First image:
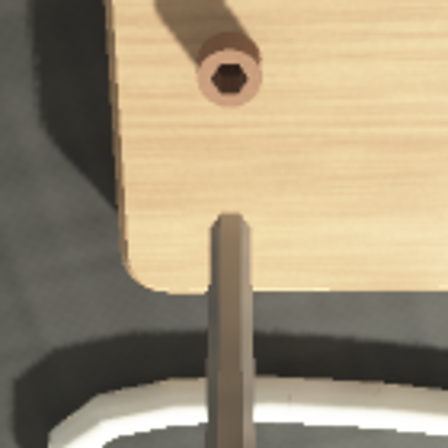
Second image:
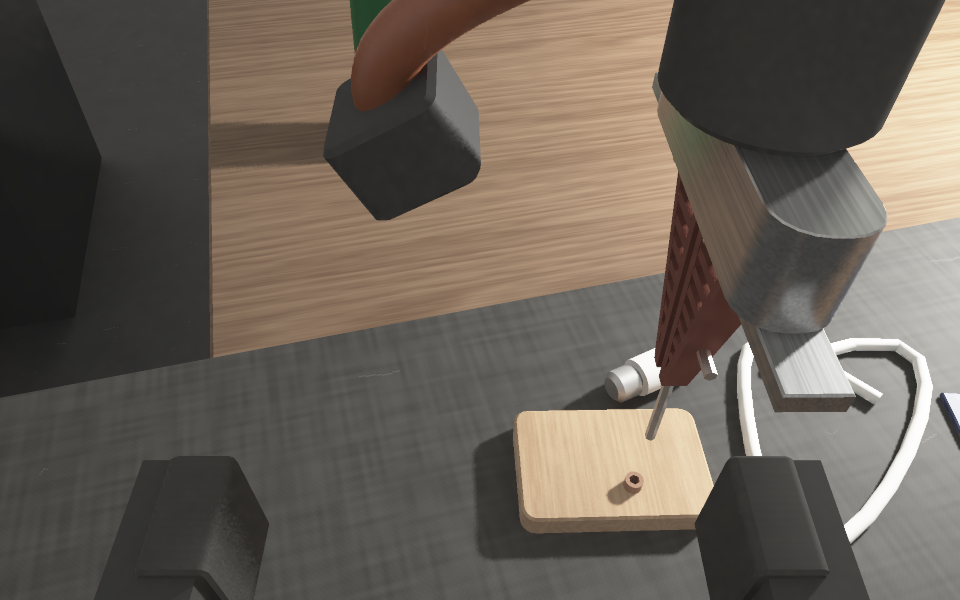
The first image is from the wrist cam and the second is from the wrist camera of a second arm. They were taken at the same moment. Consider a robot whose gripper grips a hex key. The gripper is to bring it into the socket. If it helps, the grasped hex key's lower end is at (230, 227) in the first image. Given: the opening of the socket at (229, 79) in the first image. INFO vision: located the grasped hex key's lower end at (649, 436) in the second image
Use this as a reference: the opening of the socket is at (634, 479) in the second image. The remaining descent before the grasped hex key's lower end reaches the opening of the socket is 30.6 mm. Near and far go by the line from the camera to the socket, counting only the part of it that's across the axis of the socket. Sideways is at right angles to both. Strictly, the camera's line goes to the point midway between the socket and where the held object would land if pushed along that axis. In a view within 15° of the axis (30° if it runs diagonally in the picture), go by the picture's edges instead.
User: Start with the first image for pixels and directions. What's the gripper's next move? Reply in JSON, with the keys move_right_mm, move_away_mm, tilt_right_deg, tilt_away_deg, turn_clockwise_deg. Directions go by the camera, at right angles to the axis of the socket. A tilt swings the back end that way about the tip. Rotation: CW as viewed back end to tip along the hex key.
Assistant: {"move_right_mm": -0.1, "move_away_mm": -0.1, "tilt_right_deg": 0, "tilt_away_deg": 0, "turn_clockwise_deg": -1}

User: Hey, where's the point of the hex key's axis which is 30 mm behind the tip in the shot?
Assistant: (230, 437)

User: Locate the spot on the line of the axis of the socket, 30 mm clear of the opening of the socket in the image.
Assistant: (229, 222)

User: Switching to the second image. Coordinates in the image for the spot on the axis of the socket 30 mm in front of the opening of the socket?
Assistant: (649, 437)

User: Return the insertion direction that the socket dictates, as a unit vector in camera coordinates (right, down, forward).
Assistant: [-0.03, 0.70, 0.71]

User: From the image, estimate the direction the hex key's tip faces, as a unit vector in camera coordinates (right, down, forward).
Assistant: [-0.03, 0.70, 0.71]

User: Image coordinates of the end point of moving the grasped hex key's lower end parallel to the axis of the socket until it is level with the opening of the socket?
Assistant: (634, 479)

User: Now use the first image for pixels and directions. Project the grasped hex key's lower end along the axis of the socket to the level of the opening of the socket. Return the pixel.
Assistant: (230, 79)
